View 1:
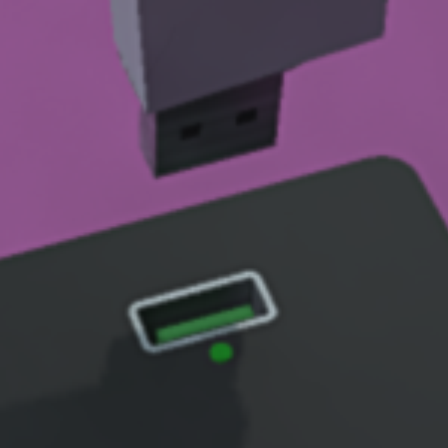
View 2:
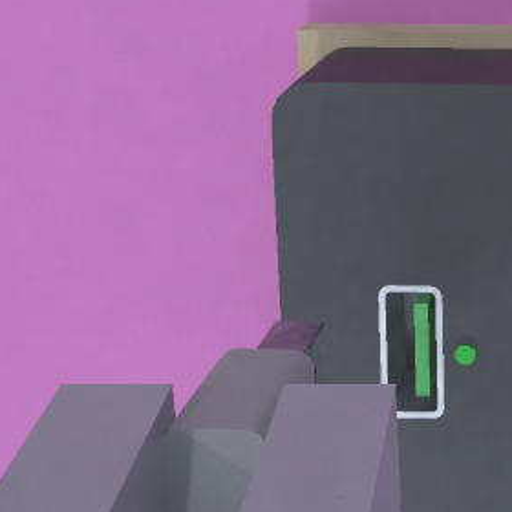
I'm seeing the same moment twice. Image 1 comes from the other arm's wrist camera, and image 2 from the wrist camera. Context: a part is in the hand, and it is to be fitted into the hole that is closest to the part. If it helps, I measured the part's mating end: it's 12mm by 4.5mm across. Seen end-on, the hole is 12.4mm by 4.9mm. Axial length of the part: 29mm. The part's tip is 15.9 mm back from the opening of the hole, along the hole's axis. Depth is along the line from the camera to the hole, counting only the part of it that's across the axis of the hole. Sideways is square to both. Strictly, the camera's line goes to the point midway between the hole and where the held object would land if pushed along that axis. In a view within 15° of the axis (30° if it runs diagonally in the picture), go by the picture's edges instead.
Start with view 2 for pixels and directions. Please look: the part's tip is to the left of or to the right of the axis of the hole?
Left

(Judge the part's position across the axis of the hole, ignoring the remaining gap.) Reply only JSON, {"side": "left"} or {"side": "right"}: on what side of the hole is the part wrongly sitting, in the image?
{"side": "left"}

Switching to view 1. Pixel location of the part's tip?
(207, 146)

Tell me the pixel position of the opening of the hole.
(202, 311)

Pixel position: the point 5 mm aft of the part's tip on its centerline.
(209, 111)

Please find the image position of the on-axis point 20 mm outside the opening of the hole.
(211, 184)

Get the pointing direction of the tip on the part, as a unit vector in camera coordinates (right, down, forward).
[0.10, 0.54, 0.83]

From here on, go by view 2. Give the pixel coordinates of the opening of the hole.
(411, 352)

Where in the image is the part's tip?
(302, 385)

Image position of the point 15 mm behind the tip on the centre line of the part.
(263, 452)

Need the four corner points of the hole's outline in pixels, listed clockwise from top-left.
(384, 291), (435, 292), (438, 412), (388, 411)

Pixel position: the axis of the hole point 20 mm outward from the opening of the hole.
(378, 431)

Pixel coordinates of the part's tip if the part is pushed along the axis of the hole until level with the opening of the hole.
(336, 326)

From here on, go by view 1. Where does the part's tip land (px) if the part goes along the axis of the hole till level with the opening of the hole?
(200, 248)
